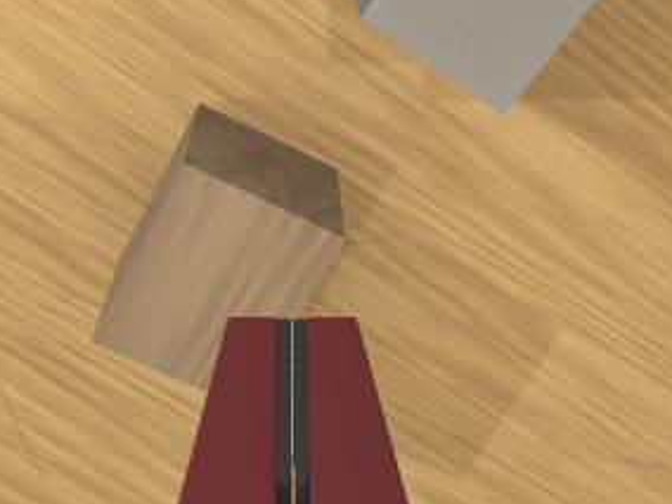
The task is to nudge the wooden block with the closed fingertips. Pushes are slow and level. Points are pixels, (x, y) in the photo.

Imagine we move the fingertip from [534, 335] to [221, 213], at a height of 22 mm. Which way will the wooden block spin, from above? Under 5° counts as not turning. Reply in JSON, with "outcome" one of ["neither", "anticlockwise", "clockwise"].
{"outcome": "anticlockwise"}
